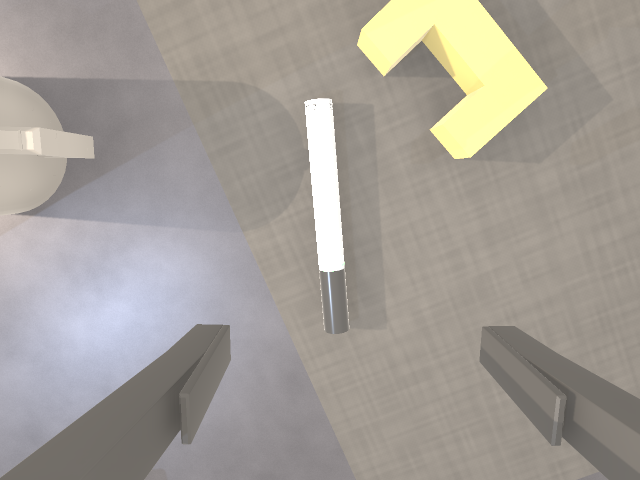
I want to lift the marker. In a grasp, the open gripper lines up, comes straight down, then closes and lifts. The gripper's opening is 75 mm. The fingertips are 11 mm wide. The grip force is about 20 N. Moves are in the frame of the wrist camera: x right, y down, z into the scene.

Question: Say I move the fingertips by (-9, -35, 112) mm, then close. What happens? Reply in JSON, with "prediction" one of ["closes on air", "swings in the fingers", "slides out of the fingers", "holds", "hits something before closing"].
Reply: {"prediction": "closes on air"}

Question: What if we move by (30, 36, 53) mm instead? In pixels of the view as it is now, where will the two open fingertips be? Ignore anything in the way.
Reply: (326, 393) and (498, 394)

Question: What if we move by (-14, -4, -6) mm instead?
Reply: (177, 334) and (440, 336)

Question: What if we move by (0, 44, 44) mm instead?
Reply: (254, 421) and (436, 421)

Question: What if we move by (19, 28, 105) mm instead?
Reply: (306, 343) and (438, 344)
